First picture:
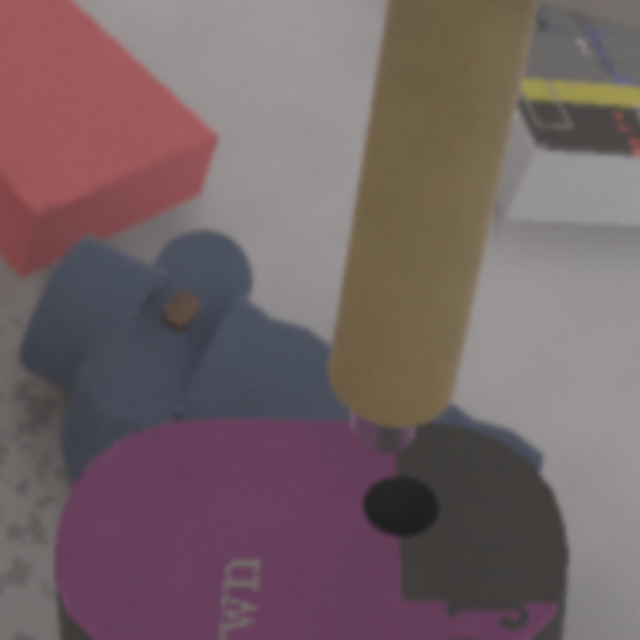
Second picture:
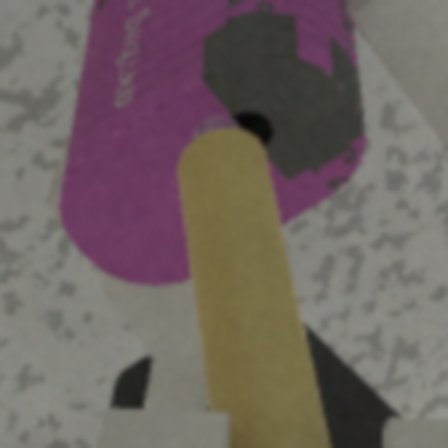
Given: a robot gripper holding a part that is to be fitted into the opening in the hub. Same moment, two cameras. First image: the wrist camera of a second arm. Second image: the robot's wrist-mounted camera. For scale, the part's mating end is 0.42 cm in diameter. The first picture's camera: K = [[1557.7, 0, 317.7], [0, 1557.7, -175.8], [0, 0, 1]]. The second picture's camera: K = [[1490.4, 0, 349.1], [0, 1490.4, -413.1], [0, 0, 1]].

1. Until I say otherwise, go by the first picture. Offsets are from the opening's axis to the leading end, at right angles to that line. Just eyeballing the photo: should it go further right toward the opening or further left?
It should go further right.
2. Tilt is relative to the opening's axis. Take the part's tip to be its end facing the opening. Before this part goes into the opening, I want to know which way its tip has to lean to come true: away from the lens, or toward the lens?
Toward the lens
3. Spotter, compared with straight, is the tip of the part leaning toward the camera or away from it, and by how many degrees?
Away from the camera, 4°
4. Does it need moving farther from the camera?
No.
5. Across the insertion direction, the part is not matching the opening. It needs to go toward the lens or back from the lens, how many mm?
Toward the lens, 3.4 mm.
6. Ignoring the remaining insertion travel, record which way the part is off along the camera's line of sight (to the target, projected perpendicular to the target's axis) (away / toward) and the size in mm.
Away, 3.4 mm
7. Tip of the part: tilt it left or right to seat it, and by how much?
Right by 7°
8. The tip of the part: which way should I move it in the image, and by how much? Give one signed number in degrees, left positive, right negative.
-7°
